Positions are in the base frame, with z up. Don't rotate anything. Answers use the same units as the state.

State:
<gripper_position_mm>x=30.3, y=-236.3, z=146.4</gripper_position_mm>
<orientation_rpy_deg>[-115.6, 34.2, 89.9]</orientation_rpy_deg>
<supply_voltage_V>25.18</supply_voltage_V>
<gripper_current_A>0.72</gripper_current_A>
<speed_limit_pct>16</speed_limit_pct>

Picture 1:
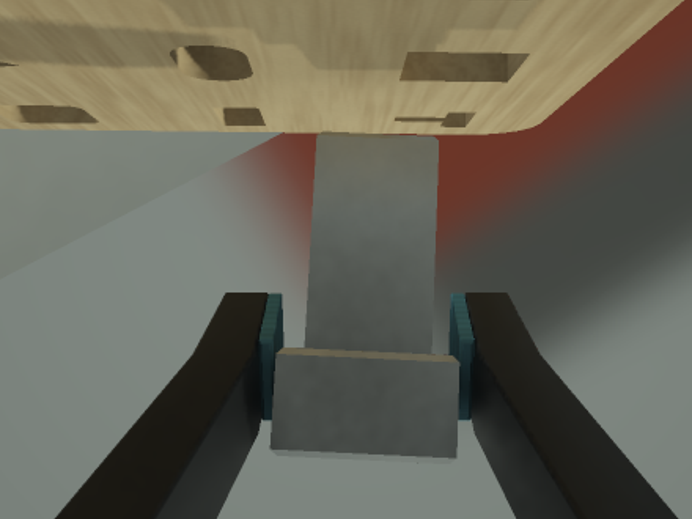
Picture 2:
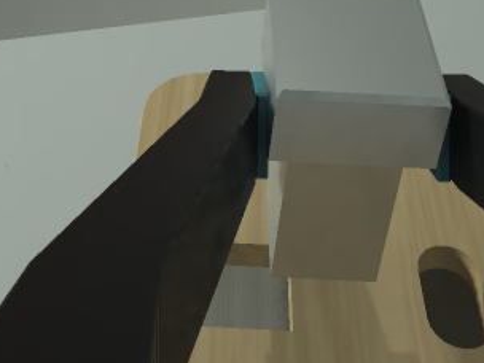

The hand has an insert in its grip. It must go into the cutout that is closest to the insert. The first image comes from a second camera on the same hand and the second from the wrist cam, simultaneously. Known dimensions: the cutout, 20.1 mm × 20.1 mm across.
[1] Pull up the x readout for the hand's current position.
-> 30.3
